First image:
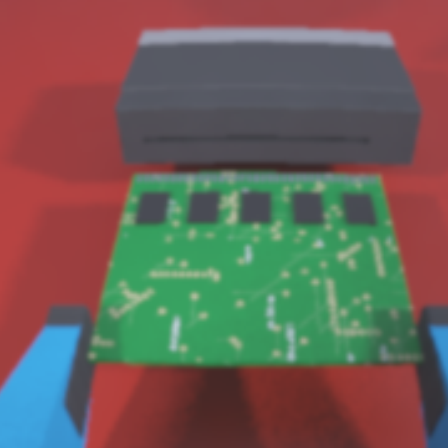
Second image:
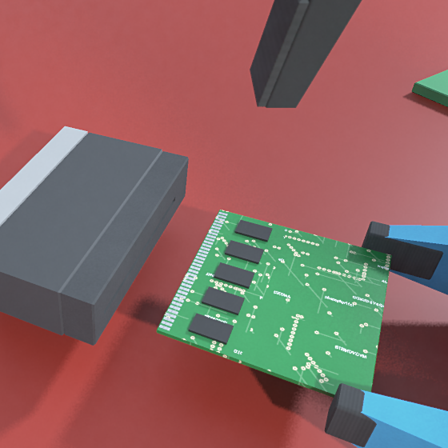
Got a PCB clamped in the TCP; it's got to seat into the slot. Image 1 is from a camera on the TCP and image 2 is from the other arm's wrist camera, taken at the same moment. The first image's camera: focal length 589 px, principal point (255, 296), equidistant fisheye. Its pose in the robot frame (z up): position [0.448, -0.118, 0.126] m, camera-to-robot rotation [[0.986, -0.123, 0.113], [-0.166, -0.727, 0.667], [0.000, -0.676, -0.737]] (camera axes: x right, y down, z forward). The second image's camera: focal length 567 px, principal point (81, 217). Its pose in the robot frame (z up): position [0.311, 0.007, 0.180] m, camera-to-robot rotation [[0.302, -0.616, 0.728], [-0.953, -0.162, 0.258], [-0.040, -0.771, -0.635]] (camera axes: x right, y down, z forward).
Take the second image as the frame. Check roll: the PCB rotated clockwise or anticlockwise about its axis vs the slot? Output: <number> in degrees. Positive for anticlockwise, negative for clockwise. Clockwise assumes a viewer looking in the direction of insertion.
0
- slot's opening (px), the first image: (256, 139)
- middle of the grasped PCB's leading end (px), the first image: (256, 175)
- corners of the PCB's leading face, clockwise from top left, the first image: (139, 174), (374, 175), (373, 179), (139, 178)
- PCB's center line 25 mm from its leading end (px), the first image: (256, 231)
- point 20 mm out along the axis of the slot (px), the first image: (256, 175)
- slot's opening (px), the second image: (143, 249)
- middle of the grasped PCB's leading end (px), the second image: (191, 264)
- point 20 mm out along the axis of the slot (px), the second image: (191, 264)
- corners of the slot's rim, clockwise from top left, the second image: (174, 197), (174, 201), (105, 313), (105, 309)
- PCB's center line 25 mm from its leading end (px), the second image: (256, 284)
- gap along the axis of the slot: 19.8 mm
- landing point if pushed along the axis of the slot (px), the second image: (143, 249)
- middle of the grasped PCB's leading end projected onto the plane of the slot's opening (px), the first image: (256, 139)
